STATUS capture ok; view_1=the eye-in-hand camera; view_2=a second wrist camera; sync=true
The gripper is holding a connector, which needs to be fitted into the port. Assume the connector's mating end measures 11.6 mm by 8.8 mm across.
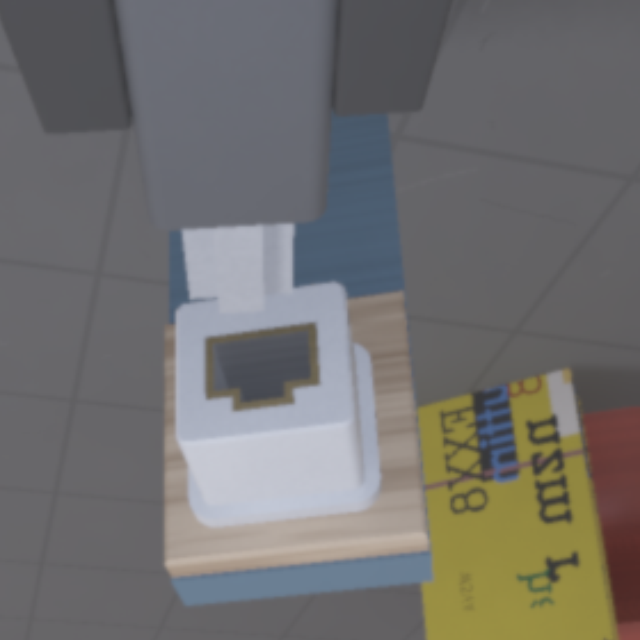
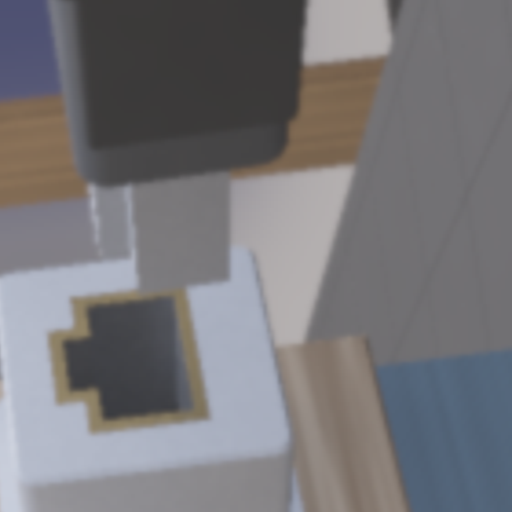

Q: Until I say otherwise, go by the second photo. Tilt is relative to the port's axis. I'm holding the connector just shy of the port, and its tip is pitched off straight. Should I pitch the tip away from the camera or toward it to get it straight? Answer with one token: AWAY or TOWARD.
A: TOWARD

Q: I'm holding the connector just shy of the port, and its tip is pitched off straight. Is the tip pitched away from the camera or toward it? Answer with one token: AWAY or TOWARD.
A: AWAY

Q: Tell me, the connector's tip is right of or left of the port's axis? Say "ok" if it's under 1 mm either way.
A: Right

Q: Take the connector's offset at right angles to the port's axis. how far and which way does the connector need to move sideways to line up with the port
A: 3.0 mm left

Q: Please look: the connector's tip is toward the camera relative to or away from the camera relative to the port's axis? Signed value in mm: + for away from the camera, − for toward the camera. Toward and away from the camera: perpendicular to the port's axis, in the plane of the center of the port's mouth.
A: 0.5

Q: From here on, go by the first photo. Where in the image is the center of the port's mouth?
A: [261, 360]

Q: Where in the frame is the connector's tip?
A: [239, 273]

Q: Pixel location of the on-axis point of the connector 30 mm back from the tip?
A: [229, 54]

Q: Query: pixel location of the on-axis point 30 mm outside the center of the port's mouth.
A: [211, 185]

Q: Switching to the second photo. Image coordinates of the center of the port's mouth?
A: [138, 357]

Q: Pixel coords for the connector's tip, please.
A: [172, 223]

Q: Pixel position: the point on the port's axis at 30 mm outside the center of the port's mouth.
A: [116, 22]

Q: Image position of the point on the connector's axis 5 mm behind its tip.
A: [170, 176]

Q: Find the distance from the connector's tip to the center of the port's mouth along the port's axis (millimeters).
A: 12.8 mm

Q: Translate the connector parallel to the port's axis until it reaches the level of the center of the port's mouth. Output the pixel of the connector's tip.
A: [177, 350]

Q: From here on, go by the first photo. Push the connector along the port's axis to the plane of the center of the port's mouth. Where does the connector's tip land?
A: [258, 340]
